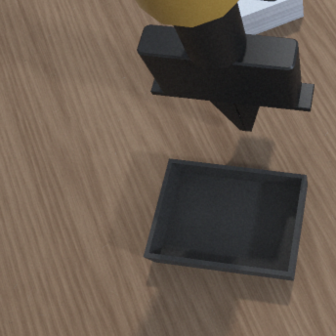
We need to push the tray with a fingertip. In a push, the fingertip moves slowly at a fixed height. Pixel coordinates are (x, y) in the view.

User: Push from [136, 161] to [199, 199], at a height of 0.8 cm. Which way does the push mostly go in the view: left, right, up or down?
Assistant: right

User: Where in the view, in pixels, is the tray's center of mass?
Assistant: [231, 220]

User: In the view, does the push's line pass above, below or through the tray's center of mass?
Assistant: Through it

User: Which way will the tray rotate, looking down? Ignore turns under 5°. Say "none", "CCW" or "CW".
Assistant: none
